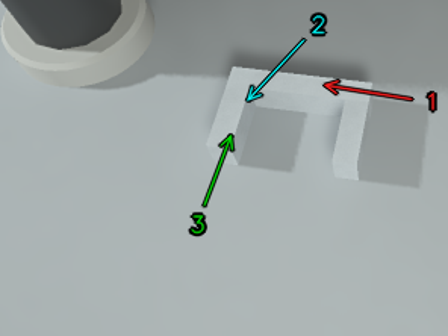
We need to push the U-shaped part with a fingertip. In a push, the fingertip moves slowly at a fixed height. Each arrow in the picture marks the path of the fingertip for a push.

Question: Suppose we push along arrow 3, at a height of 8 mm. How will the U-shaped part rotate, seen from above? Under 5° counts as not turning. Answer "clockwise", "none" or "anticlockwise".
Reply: clockwise

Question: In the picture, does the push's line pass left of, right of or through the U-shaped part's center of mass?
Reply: Left of it

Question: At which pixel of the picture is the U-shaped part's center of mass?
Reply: (297, 112)

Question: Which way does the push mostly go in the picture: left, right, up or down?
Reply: up

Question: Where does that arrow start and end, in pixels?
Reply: From (204, 205) to (230, 136)
